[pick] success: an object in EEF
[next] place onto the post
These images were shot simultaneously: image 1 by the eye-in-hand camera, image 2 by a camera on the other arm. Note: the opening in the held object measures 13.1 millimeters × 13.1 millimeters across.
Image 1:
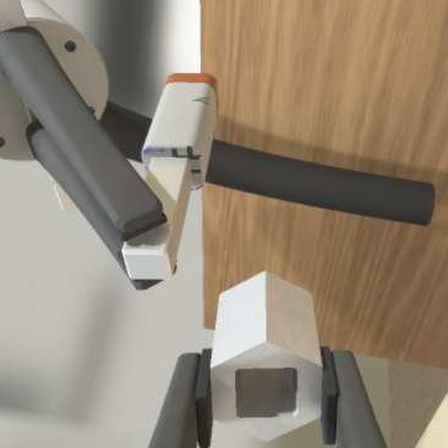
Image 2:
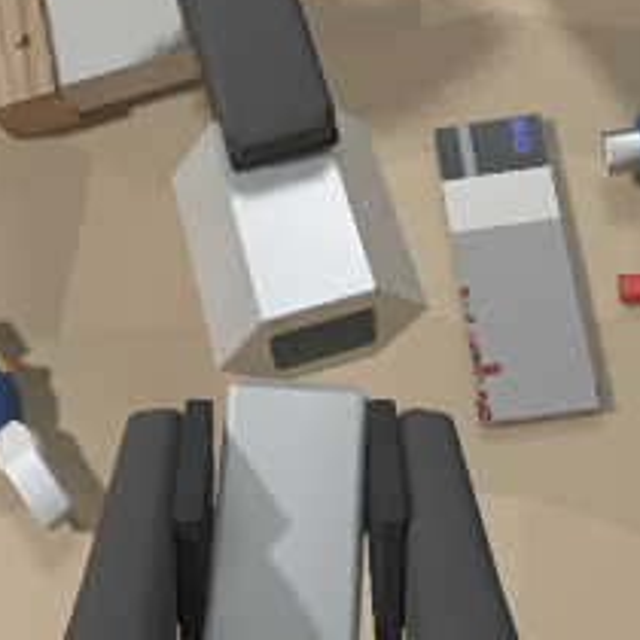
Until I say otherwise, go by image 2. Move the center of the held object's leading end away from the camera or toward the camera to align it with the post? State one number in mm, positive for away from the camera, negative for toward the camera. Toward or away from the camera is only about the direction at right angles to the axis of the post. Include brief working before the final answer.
Image 2: leading end at [324, 340], post at [301, 395]
Image 1: leading end at [265, 315], post at [146, 267]
Let g be the gap along the axis, d the offset away from image 2's camera, and s the offset to the right in image 2
s ≈ 2.1 mm
In image 2 it looks 6.5 mm out along the axis: 0.97 g - 0.23 d = 6.5
In image 1 it looks 32.4 mm across the axis (right is positive): 0.93 d + 0.37 s = 32.4
Solving: g = 14.8 mm, d = 34.0 mm
Answer: -34.0

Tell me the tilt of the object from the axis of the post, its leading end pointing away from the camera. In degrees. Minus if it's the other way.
-4

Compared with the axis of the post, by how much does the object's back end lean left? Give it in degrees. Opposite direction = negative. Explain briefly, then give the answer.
Leading end at [324, 340]
20 mm back along its center line: [281, 193]
If it were straight, that would be at [333, 184]
The difference has a component of 51.0 px left
At about 7.67 px/mm, that's 51.0 / 7.67 = 6.6 mm
Its back end leans asin(6.6 / 20) = 19° that way, so its leading end points right
Answer: 19

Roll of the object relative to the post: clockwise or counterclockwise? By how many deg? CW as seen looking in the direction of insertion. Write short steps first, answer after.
Across its leading end, its midline runs from [224, 369] to [422, 311]
Matched to the post, that would run from [224, 369] to [422, 311]
So it's rolled about 0°
Answer: 0°

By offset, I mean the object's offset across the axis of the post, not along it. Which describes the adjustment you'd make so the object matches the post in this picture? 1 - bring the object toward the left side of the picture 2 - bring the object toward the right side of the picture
1

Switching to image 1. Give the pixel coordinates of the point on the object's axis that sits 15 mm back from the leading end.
[266, 355]

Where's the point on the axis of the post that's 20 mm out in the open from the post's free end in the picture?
[129, 330]

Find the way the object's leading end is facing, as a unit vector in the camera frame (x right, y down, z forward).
[-0.02, -0.33, 0.94]

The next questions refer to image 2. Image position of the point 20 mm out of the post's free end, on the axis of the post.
[314, 192]

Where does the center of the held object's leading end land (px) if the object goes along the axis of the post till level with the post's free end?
[316, 469]

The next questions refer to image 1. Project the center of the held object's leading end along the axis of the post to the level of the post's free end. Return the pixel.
[267, 269]

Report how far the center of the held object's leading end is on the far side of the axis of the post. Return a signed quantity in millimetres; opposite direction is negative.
-6.2

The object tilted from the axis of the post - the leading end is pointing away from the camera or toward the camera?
away

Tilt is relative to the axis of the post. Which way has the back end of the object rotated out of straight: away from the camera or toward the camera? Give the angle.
Toward the camera, 20°
